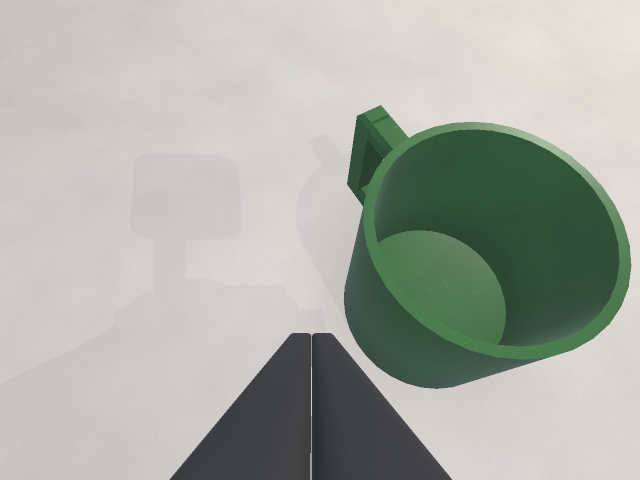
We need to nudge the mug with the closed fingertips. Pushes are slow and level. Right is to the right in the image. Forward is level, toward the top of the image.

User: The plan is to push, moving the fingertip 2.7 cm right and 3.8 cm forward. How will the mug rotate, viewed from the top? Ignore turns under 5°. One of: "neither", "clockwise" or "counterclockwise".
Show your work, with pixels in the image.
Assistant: The push goes from (311, 341) to (387, 235).
In the image, it goes mostly up.
The center of mass is at (438, 266). Projected to the push's height, it's at (463, 234).
The push's line passes left of the center of mass.
Pushing up, left of the center of mass, turns it clockwise.
Answer: clockwise

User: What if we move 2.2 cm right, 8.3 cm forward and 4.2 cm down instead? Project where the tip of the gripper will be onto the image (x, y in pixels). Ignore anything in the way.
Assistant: (357, 192)

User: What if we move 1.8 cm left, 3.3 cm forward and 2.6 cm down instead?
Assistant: (269, 273)

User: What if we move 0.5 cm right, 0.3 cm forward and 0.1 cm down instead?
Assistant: (327, 331)
